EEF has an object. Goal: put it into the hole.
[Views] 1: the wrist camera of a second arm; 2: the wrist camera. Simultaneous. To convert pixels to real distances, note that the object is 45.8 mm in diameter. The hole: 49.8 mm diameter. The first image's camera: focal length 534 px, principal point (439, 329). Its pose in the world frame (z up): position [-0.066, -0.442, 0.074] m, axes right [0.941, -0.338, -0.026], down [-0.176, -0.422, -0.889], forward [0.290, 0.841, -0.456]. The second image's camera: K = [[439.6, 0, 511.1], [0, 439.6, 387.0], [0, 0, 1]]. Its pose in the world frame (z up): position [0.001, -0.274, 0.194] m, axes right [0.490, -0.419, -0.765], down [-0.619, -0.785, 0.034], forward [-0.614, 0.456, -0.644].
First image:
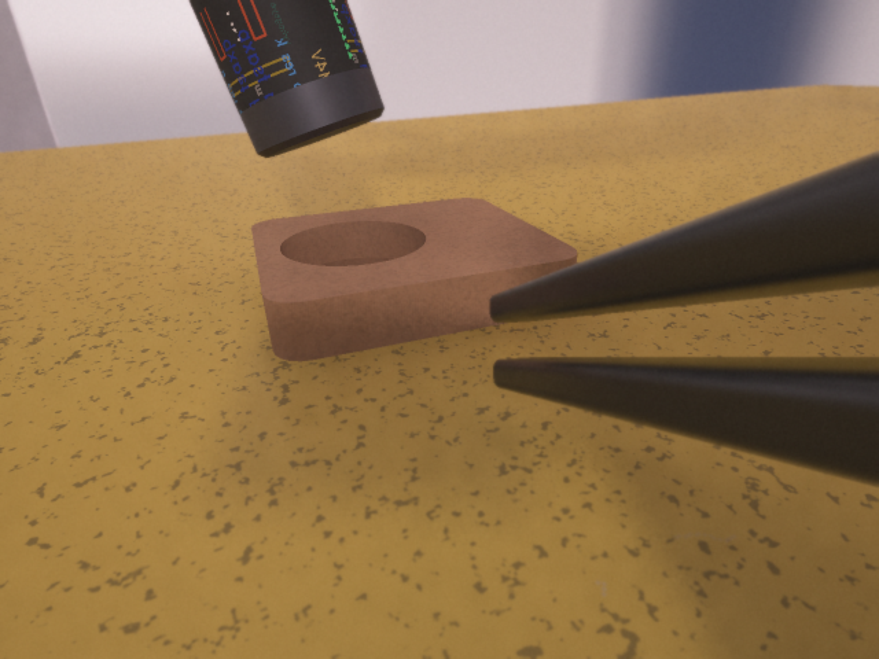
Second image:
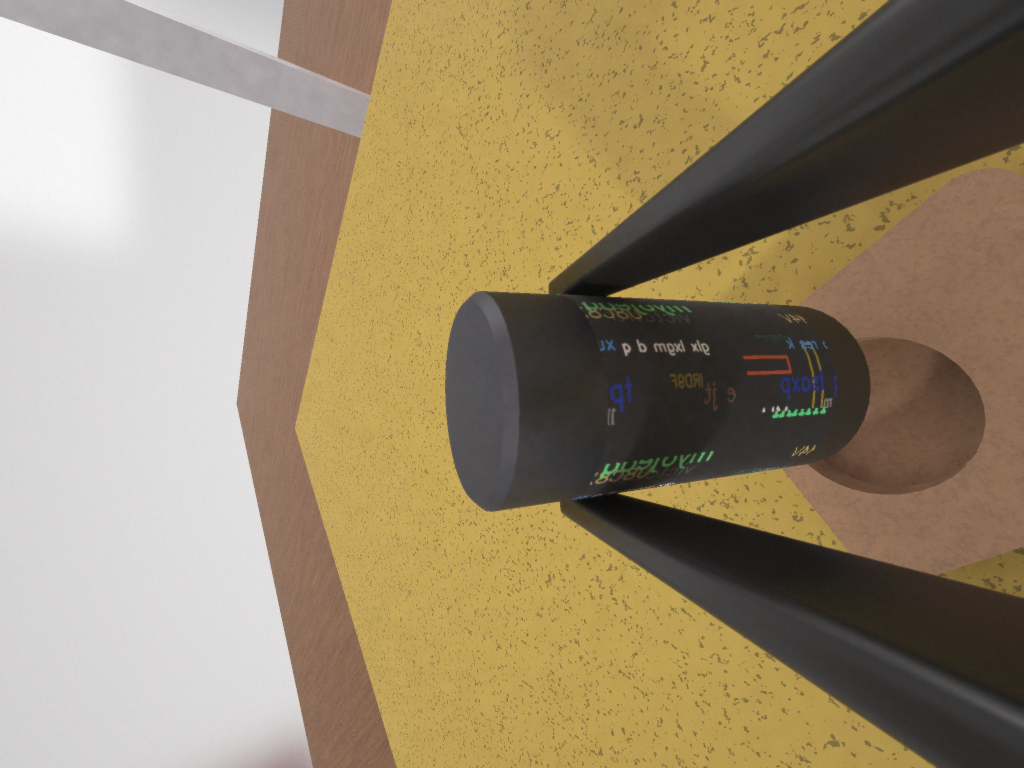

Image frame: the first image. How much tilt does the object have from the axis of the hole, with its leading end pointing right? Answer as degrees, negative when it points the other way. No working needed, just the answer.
16
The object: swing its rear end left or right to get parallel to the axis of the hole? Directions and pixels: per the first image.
right
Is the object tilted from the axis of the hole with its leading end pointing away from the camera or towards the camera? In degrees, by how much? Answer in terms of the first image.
towards, 9°
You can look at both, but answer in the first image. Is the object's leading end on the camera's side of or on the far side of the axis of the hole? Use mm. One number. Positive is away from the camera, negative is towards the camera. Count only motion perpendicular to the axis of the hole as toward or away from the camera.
15.7
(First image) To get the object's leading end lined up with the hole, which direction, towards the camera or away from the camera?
towards
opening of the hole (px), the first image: (354, 240)
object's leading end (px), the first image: (323, 137)
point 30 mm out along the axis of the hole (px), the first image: (344, 150)
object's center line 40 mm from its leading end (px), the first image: (273, 9)
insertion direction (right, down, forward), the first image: [0.03, 0.89, 0.46]
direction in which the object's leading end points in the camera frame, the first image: [0.32, 0.88, 0.35]
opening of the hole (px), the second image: (870, 415)
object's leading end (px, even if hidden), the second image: (786, 385)
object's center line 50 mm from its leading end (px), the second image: (647, 392)
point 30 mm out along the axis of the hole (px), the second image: (844, 423)
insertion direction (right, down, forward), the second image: [0.76, -0.03, 0.64]
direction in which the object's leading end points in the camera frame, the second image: [0.93, -0.04, 0.37]
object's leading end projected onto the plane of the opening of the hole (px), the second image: (821, 382)
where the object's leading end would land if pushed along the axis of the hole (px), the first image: (334, 229)
